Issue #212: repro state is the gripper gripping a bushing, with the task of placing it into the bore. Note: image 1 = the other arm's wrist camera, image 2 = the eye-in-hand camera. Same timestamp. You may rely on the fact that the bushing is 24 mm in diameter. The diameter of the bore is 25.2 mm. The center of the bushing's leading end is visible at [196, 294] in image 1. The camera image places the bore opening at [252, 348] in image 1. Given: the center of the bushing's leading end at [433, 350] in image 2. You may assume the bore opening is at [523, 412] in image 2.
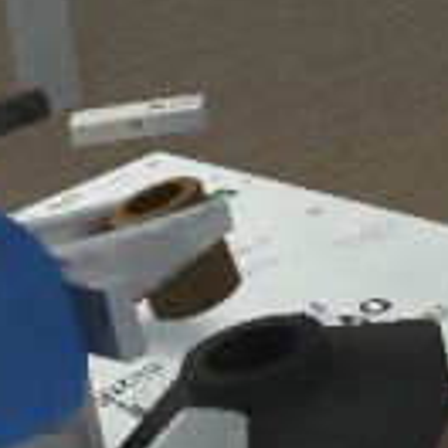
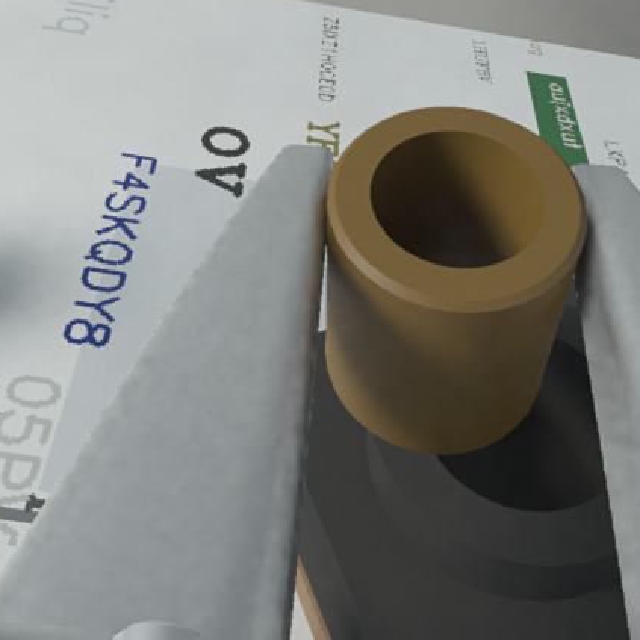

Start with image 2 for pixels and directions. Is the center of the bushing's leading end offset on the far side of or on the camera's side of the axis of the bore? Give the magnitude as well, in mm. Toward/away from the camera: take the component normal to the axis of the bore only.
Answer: Camera's side, 5.3 mm
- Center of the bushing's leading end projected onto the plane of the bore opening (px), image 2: [422, 424]
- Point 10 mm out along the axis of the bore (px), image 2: [535, 363]
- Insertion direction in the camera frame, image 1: [0.26, 0.89, 0.39]
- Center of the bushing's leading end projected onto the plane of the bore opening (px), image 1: [213, 346]
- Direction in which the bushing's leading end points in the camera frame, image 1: [0.34, 0.84, 0.43]
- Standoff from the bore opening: 14.6 mm
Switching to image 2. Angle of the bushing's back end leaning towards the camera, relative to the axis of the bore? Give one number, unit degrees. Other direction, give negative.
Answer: 6
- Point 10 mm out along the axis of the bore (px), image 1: [241, 312]
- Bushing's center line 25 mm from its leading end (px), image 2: [454, 211]
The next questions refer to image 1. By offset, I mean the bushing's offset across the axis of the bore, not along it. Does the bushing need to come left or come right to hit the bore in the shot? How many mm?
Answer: Right, 9.0 mm
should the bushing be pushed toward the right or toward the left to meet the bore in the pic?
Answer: toward the right
